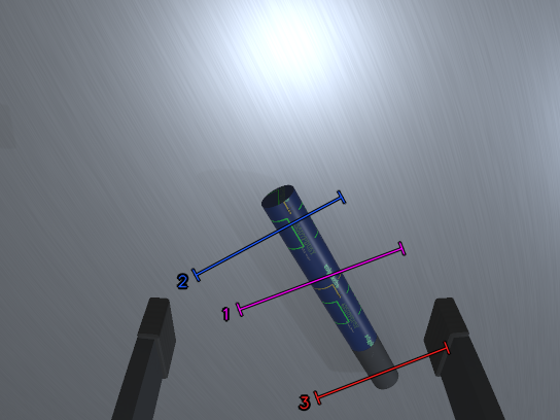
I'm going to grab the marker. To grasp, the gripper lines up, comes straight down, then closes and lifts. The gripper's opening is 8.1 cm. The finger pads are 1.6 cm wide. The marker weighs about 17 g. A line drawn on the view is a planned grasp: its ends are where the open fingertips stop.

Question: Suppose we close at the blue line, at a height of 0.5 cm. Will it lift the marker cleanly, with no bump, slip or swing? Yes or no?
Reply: Yes
